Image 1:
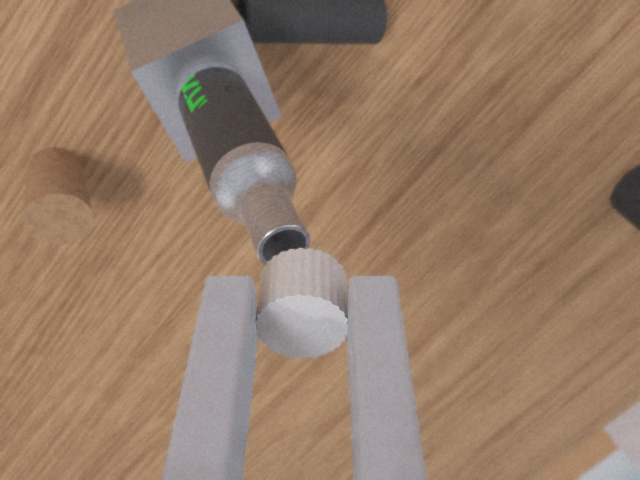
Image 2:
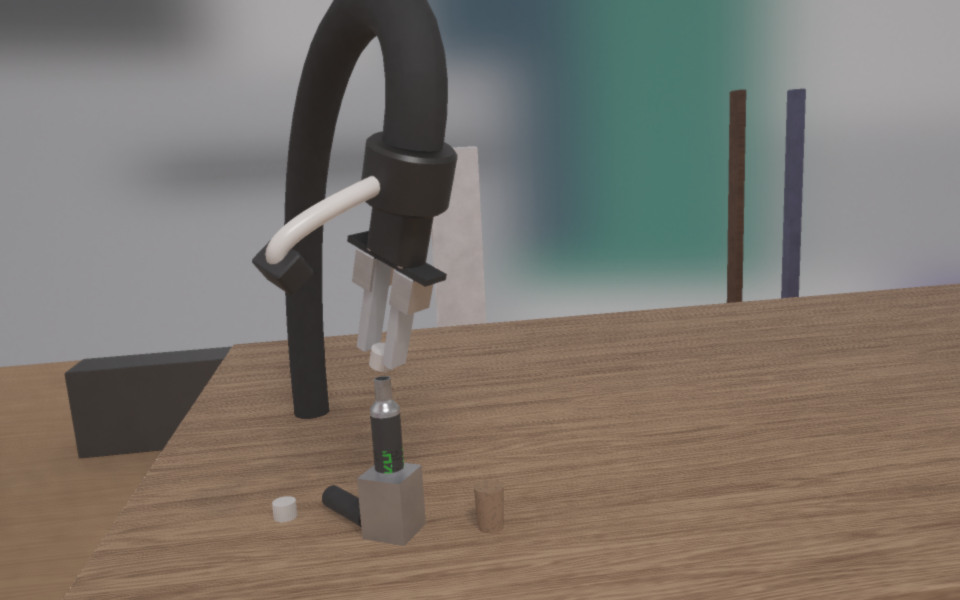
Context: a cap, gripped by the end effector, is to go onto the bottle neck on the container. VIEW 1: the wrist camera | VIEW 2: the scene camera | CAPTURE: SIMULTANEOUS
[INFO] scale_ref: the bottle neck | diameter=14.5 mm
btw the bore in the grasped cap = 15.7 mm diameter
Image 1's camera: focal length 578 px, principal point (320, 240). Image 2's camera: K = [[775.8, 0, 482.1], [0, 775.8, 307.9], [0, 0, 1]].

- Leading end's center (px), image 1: (303, 280)
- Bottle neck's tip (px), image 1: (284, 247)
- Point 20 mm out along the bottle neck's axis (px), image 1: (310, 302)
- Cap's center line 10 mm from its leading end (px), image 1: (302, 309)
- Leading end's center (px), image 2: (381, 364)
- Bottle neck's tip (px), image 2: (382, 378)
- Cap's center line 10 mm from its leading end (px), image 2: (383, 355)
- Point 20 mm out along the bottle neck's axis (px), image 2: (380, 355)
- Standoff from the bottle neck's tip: 11 mm
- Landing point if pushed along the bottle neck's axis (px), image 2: (382, 377)
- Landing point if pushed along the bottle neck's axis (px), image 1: (289, 251)
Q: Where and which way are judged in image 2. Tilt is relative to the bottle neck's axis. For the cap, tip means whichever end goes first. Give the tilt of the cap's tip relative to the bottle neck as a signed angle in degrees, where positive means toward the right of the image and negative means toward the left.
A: -11°
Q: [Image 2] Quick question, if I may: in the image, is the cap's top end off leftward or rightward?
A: It is off 11° rightward.
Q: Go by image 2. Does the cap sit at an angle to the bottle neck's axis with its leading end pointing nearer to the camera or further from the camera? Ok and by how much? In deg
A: Further, 17°
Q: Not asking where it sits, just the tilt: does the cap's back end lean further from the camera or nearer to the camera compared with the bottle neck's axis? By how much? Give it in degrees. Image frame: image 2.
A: Nearer, 17°
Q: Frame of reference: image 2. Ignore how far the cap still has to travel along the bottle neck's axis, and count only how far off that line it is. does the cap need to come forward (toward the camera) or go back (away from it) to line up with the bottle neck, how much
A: forward, 2 mm
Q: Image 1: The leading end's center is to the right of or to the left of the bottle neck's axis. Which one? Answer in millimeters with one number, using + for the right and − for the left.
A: 1
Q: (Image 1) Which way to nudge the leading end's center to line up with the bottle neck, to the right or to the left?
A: Left
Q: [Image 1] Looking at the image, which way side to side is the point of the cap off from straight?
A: Right
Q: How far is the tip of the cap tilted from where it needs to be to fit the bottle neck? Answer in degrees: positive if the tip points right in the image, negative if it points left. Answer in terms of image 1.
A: +19°
